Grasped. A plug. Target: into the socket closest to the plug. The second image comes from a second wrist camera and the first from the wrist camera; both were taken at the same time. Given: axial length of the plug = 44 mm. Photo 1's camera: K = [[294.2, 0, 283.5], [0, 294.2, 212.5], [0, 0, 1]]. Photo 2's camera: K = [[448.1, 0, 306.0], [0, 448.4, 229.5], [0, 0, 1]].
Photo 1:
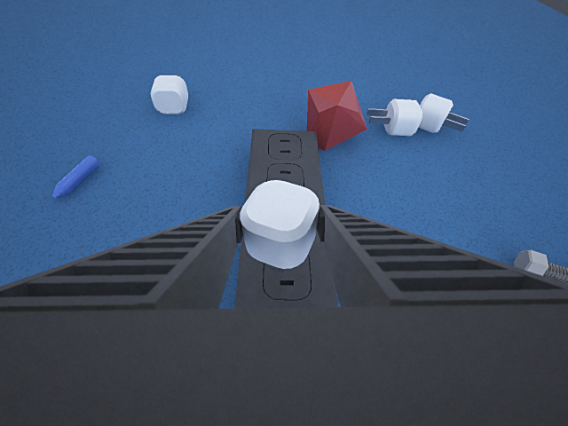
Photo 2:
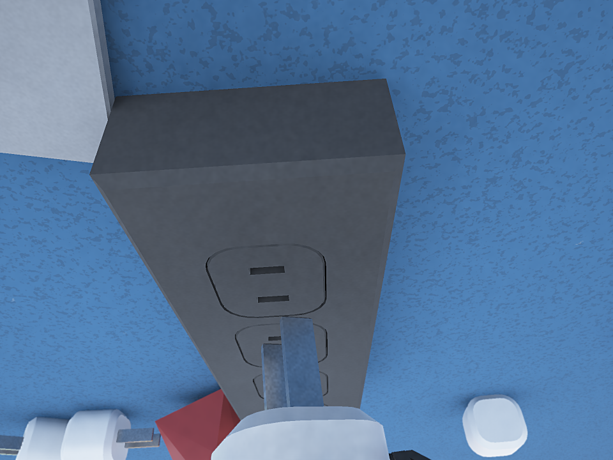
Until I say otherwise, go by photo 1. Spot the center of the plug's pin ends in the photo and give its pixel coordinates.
(282, 261)
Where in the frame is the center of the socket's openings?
(287, 271)
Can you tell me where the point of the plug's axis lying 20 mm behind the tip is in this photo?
(281, 238)
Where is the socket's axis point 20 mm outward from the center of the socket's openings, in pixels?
(289, 251)
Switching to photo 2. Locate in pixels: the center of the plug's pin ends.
(285, 331)
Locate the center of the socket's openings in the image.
(270, 285)
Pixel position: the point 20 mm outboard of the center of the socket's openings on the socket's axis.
(269, 374)
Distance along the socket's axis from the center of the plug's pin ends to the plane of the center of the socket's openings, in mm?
12 mm
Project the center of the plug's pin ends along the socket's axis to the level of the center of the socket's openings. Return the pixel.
(284, 283)
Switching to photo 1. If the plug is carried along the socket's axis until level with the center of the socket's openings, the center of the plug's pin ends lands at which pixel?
(280, 272)
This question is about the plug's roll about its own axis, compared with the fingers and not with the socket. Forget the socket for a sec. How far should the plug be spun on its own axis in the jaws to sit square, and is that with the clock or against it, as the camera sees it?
24 degrees against the clock
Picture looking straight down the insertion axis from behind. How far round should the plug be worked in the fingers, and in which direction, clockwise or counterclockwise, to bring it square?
24° counterclockwise
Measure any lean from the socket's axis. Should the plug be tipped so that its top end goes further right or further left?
right
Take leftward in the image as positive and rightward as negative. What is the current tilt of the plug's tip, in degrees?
-4°
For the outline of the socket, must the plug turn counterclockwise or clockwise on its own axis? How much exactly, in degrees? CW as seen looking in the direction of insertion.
24 deg counterclockwise
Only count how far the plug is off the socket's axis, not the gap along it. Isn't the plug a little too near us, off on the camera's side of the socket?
Yes
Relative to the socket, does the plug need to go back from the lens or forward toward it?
Back from the lens, 1 mm.
